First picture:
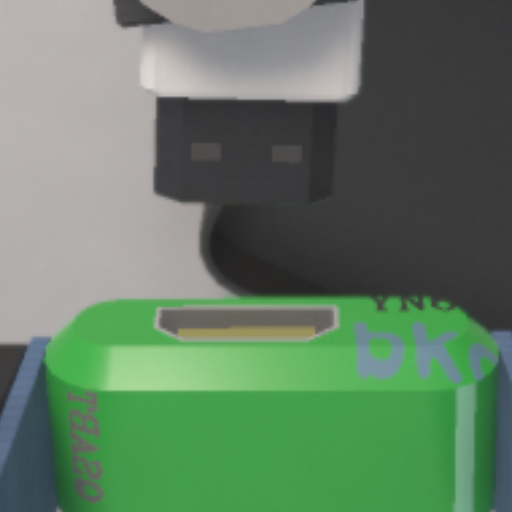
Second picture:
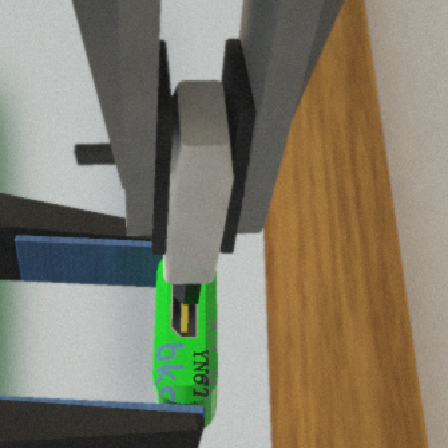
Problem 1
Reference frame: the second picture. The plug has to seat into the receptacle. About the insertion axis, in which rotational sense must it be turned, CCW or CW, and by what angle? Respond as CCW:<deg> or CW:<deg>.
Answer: CW:4

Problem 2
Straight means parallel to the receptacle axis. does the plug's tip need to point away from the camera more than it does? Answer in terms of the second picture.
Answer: no

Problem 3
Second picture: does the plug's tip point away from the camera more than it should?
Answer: yes

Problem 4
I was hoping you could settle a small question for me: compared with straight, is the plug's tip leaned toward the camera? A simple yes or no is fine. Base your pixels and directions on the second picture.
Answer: No

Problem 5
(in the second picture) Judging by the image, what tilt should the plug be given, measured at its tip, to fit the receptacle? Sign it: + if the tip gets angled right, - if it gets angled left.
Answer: 5°
